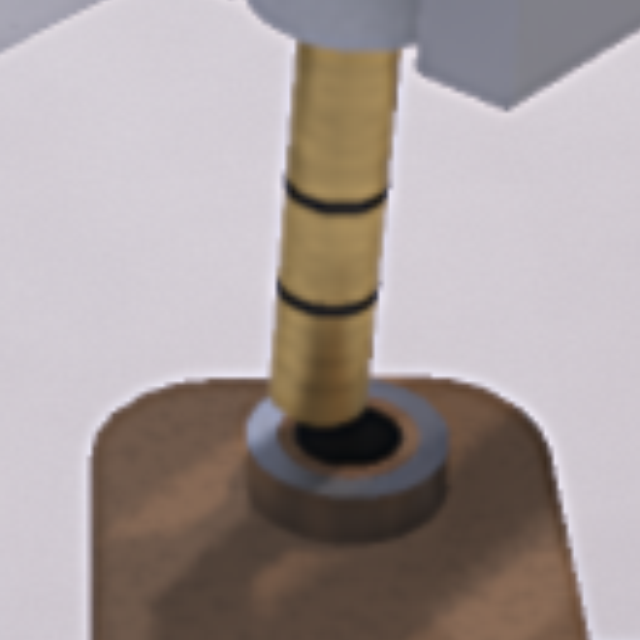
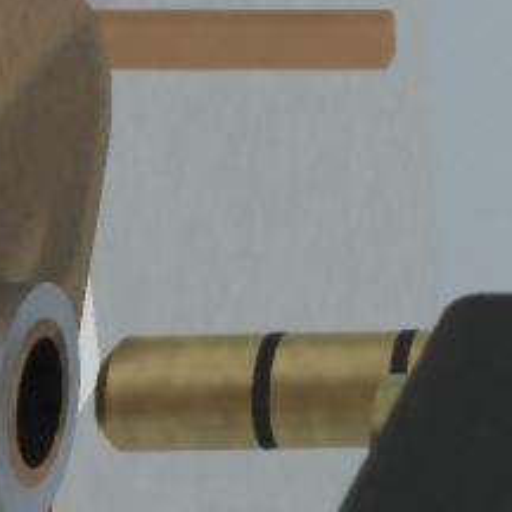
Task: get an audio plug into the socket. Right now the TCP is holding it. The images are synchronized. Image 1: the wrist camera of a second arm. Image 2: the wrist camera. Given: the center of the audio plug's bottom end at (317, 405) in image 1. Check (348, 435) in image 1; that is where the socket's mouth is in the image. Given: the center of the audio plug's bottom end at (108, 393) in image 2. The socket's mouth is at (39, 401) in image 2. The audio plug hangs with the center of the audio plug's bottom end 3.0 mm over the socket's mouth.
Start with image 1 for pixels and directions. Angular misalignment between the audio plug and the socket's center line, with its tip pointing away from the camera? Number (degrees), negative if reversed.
0

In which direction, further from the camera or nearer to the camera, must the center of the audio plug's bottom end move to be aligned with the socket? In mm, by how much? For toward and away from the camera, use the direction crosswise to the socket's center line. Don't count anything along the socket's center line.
Further, 1.1 mm

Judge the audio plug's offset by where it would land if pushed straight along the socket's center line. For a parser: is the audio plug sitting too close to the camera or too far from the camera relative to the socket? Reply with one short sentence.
It is too close to the camera.

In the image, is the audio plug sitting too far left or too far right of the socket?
Left

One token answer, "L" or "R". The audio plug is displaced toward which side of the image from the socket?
L
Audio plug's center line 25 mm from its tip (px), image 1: (346, 67)
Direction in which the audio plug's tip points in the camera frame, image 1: [-0.05, 0.83, 0.56]
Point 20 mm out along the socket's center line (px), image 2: (403, 400)
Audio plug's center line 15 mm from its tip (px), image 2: (374, 388)
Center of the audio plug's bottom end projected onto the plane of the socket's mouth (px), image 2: (54, 394)
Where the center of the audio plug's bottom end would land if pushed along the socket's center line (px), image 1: (315, 444)

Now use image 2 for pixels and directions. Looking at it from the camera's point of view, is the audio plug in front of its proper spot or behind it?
behind
